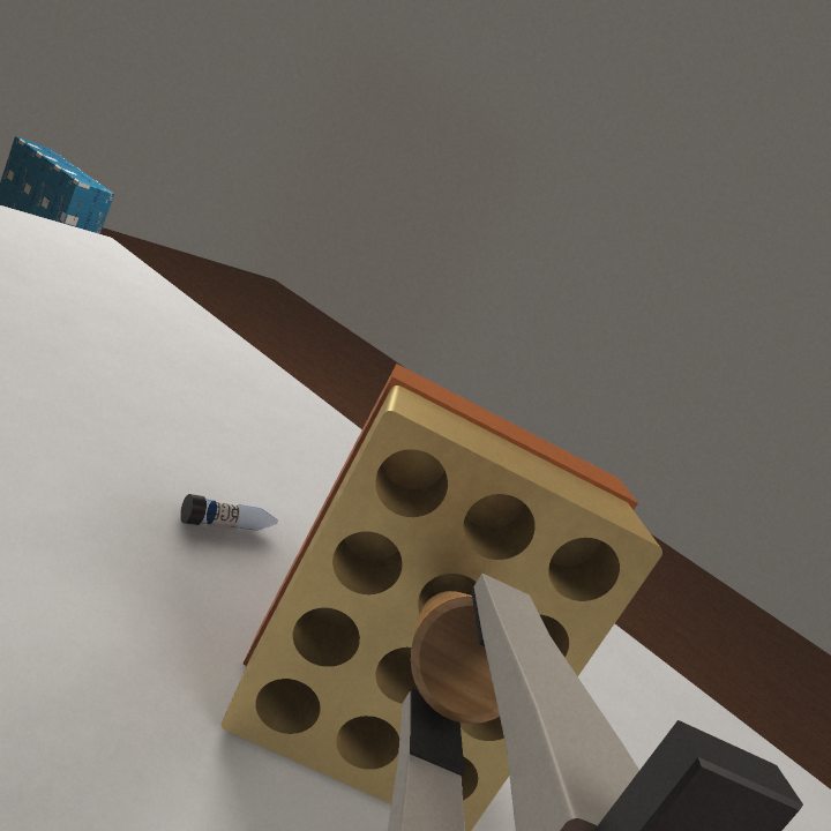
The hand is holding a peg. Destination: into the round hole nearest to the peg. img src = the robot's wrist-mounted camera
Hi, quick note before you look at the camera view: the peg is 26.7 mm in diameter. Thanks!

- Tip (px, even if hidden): [451, 625]
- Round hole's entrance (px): [452, 604]
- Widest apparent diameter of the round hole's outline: 69 px
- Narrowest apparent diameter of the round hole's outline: 61 px
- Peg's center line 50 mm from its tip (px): [456, 635]
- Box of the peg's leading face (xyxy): [422, 596, 479, 656]
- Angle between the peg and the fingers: 31°
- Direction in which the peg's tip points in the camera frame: [0.02, 0.25, 0.97]
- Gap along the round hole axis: 13.4 mm
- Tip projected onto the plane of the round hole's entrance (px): [450, 607]
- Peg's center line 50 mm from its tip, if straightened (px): [454, 715]
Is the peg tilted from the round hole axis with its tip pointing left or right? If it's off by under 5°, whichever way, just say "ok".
ok
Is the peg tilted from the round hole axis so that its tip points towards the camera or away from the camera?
Away
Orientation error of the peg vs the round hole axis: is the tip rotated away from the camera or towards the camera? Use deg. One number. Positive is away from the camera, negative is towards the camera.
30
